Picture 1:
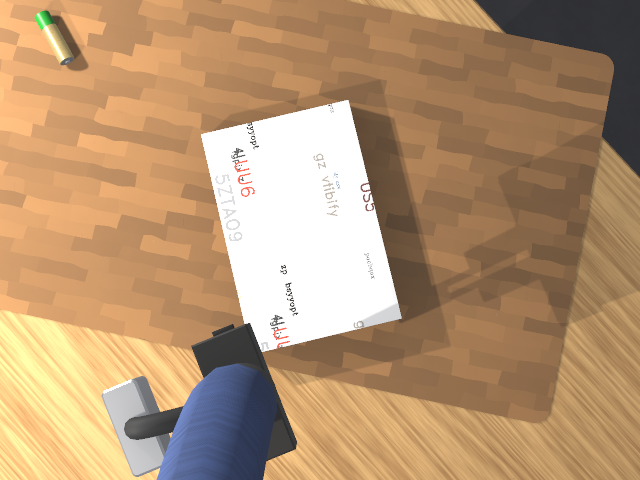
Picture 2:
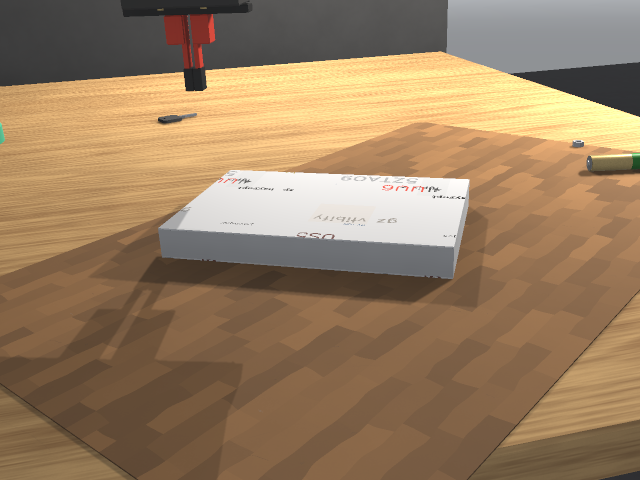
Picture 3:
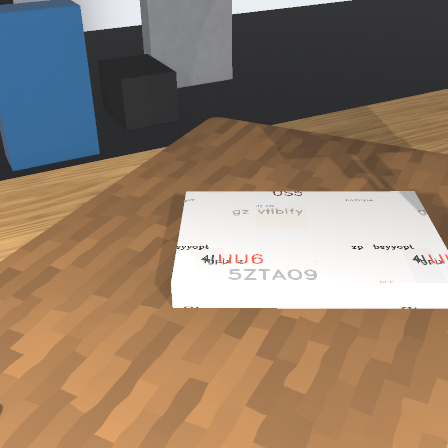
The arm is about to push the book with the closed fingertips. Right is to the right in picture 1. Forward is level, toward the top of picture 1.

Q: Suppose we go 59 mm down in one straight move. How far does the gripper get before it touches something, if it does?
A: All the way
